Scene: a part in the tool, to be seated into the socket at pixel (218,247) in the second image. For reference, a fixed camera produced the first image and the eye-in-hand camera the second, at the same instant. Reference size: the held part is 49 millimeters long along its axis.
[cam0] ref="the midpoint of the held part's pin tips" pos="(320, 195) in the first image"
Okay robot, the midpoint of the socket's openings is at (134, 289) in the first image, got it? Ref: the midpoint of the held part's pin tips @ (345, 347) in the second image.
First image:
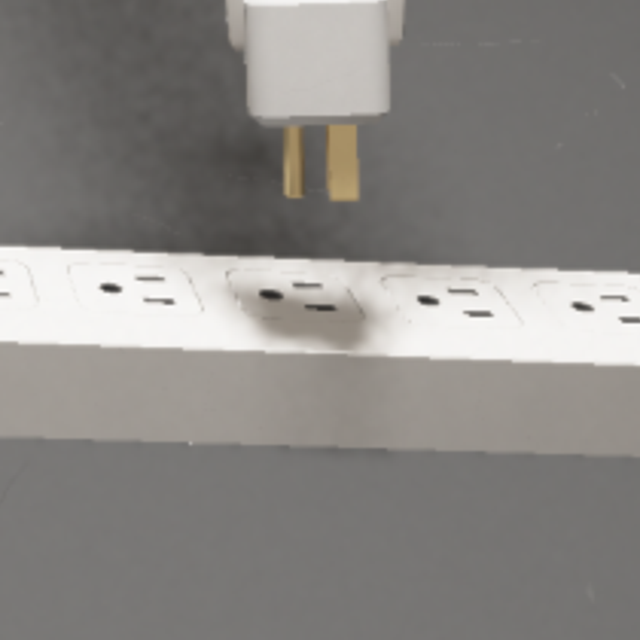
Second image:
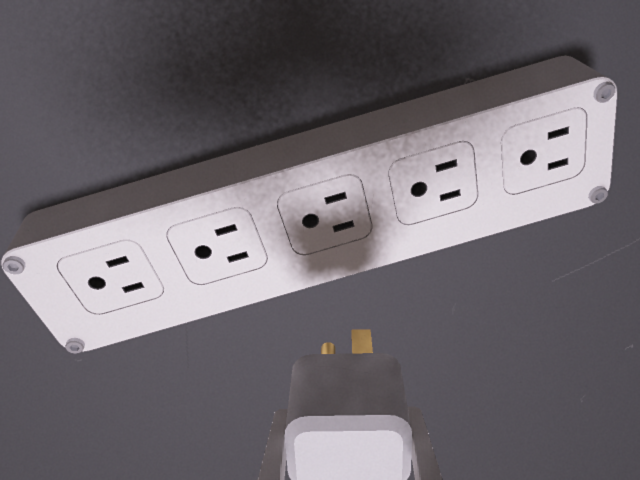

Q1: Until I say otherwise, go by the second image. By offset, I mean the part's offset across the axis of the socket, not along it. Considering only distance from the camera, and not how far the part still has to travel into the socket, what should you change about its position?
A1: Move it closer to the camera
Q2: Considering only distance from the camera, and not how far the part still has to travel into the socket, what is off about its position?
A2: It is too far from the camera
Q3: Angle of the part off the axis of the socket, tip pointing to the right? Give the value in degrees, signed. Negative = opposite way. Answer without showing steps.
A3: 8.8
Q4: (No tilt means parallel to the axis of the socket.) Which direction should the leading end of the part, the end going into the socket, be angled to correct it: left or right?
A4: left
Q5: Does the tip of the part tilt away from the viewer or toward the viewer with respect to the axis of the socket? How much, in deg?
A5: away, 10.8°
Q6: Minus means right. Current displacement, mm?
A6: -39.9 mm
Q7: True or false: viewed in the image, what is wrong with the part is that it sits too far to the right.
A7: True
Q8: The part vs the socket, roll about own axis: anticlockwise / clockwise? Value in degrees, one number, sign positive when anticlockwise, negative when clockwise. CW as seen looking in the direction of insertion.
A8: -12.5
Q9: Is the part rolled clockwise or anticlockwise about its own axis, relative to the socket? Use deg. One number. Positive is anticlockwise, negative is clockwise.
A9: -12.5
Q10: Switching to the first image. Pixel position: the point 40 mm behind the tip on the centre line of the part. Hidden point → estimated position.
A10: (315, 25)
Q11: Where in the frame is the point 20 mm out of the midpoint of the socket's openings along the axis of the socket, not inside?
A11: (143, 214)
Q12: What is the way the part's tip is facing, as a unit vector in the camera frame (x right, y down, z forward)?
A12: [0.04, 1.00, 0.07]
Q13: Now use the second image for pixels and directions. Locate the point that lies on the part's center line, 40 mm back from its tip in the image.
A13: (348, 434)
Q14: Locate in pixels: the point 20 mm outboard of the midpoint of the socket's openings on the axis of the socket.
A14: (217, 282)
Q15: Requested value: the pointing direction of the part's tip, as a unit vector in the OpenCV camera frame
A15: [0.02, -0.42, 0.91]
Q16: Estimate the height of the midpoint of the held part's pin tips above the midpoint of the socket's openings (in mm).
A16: 38.3 mm
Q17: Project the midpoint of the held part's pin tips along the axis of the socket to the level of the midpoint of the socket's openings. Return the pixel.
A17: (328, 276)
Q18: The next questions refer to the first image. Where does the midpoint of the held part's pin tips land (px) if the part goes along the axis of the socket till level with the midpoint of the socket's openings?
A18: (298, 344)
